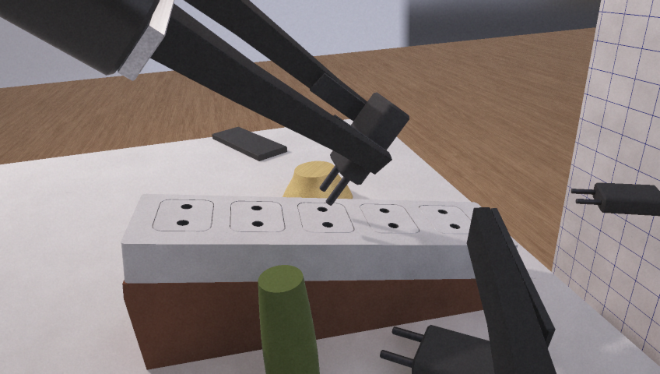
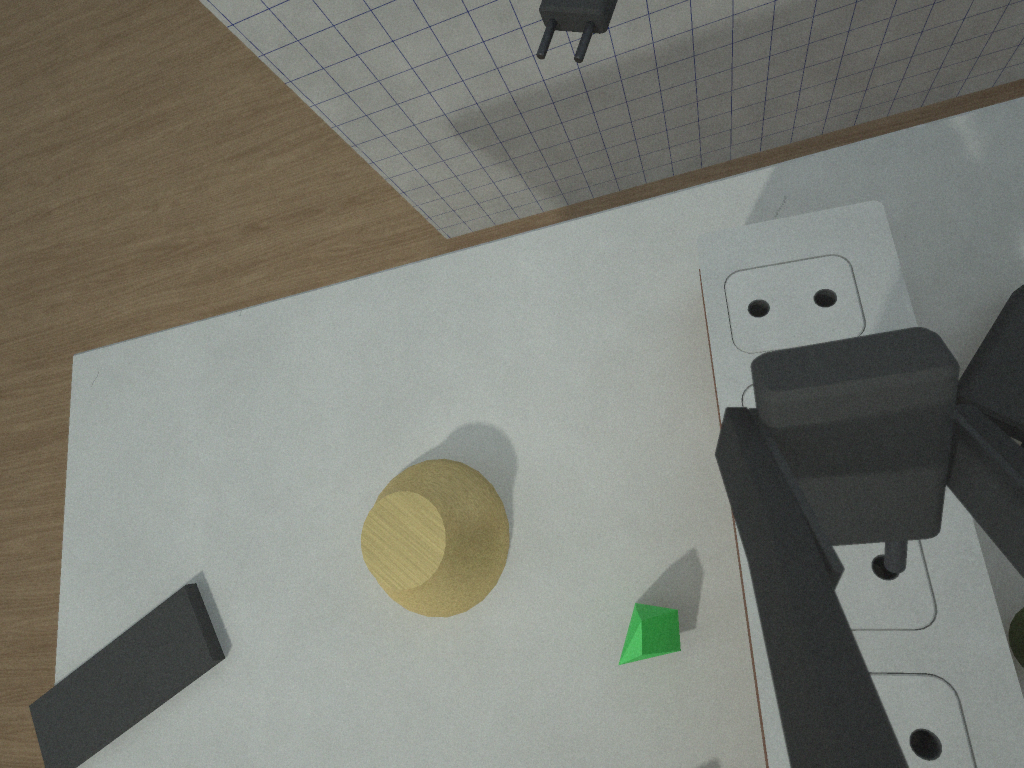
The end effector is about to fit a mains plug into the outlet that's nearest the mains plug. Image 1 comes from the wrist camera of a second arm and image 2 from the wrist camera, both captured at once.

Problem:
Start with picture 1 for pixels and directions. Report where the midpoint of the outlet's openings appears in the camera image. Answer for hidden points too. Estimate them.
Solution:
(324, 216)

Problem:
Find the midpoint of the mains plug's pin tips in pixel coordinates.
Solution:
(324, 196)

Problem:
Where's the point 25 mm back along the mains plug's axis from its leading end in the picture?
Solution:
(350, 161)

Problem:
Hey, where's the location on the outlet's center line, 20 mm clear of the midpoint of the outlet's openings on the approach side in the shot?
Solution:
(328, 185)

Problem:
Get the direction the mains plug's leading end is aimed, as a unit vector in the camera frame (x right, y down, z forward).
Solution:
[-0.57, 0.79, 0.22]

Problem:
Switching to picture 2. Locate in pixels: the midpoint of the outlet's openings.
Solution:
(844, 568)

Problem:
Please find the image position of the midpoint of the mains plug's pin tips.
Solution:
(850, 569)

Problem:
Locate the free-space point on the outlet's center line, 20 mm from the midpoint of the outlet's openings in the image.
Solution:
(857, 560)

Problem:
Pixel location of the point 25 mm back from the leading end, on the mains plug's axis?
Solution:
(849, 502)

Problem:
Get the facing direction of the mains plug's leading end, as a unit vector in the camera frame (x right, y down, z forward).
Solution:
[0.32, 0.76, 0.56]

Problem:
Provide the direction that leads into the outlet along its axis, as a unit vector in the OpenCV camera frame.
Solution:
[0.33, 0.36, 0.87]

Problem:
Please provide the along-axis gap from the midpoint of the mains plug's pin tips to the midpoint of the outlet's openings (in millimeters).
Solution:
12.8

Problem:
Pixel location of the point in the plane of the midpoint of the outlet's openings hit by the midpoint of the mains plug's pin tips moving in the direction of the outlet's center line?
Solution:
(842, 573)

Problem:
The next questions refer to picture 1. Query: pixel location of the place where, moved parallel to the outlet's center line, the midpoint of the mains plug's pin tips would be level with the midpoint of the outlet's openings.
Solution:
(322, 216)

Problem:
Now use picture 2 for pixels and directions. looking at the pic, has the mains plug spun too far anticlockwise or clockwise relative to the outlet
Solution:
anticlockwise

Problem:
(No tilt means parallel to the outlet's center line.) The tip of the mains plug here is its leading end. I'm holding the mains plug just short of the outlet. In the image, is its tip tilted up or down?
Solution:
Down

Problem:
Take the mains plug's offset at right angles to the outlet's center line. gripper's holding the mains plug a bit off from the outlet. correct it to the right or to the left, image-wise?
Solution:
to the right

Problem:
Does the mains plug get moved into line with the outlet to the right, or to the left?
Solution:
right

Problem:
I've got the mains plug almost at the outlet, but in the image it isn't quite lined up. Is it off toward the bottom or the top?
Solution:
bottom

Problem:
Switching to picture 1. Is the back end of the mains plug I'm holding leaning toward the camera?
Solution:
No.

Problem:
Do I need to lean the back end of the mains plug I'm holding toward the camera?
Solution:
Yes.
